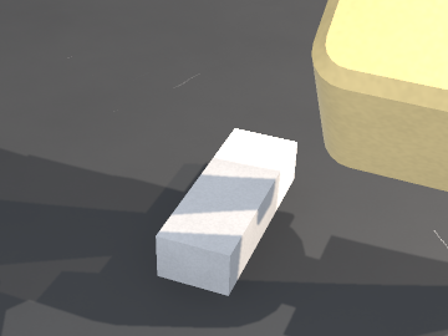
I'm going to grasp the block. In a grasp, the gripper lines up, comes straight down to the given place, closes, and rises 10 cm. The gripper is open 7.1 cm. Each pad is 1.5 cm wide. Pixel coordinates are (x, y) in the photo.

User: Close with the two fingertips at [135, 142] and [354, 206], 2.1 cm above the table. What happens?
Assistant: The fingers miss it, and close on air.
